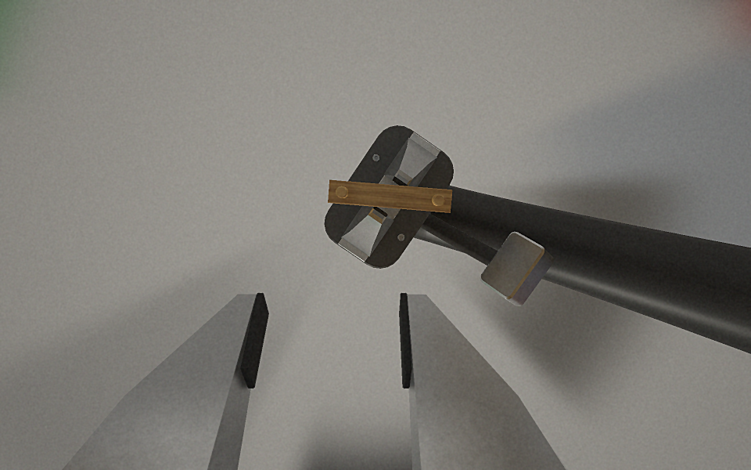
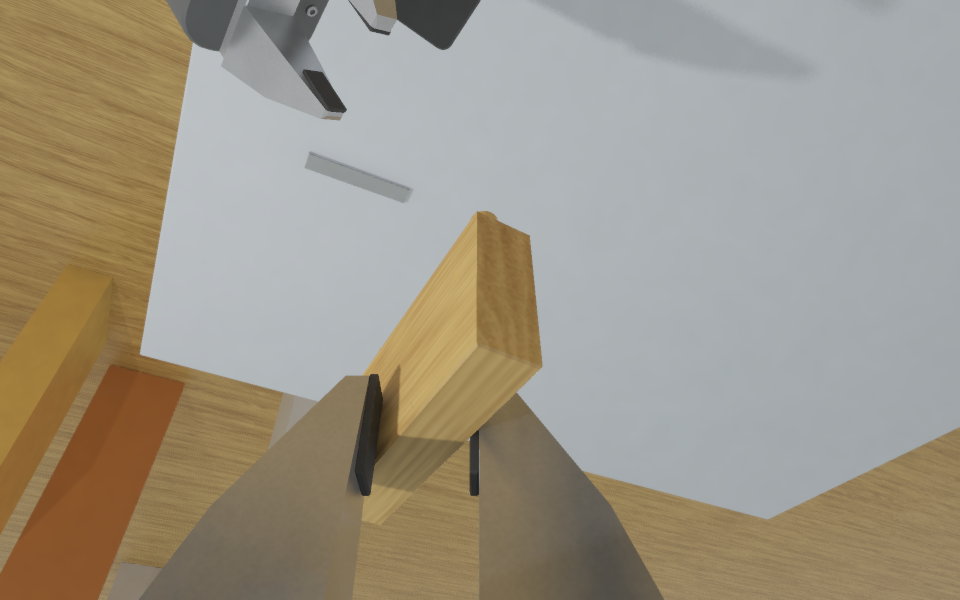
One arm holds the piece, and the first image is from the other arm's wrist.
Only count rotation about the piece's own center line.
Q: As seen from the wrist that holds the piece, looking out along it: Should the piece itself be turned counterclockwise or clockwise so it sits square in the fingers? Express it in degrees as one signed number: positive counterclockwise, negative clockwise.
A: +30
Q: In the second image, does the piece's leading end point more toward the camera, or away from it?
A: Away
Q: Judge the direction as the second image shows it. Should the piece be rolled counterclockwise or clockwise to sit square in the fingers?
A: Counterclockwise
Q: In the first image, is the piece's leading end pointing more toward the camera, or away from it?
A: Toward
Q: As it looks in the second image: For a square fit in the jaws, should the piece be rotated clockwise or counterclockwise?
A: Counterclockwise
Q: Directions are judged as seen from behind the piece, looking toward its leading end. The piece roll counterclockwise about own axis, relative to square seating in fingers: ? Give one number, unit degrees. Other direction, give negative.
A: -30
